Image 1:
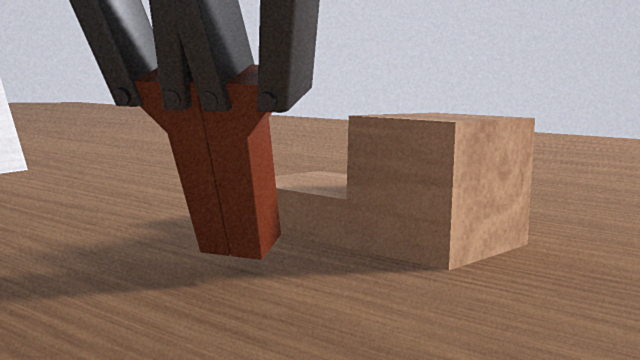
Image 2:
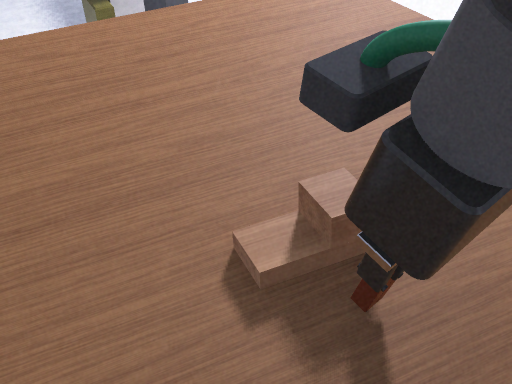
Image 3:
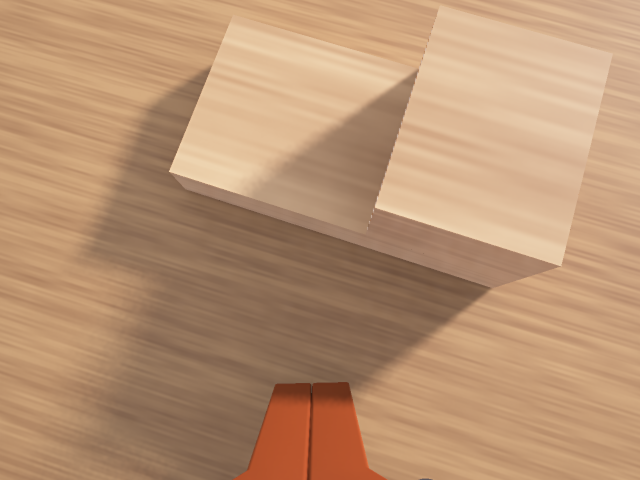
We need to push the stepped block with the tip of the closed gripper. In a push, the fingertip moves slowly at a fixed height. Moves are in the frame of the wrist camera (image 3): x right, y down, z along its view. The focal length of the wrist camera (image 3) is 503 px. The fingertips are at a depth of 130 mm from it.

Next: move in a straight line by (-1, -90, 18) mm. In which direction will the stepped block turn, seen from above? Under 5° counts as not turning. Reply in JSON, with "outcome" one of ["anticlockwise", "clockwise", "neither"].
{"outcome": "clockwise"}

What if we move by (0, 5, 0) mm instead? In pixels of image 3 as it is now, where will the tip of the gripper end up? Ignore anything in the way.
(312, 428)
